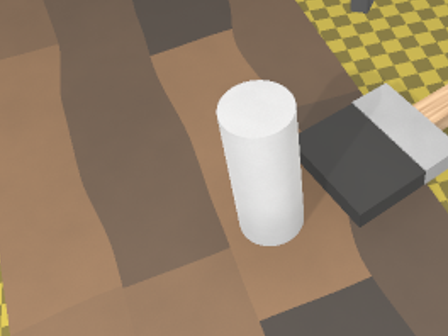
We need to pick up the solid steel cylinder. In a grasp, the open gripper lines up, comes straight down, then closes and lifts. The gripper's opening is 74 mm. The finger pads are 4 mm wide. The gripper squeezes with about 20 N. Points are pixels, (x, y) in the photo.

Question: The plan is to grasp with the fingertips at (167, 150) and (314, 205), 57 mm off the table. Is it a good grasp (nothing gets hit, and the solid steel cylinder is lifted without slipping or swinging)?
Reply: No.
